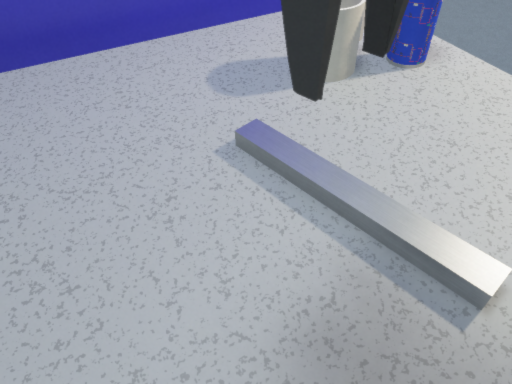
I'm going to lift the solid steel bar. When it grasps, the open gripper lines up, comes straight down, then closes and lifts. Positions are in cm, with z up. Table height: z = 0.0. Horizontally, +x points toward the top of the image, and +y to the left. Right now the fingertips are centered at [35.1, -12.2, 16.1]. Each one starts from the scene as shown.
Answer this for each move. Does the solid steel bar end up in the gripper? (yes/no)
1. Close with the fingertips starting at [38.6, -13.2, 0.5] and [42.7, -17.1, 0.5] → yes
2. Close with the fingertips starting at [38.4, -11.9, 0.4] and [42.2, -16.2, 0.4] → yes
